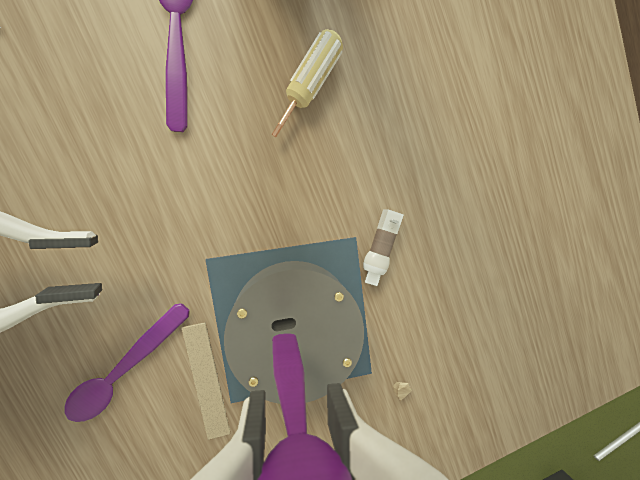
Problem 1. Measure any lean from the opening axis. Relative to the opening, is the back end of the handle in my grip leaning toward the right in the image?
Yes
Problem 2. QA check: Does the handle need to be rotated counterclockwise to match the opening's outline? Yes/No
Yes
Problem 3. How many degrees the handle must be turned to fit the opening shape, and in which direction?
7° counterclockwise
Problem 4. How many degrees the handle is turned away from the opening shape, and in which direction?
7° clockwise
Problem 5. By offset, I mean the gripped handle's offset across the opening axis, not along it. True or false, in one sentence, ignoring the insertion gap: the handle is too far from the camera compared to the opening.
False, it is not too far from the camera.
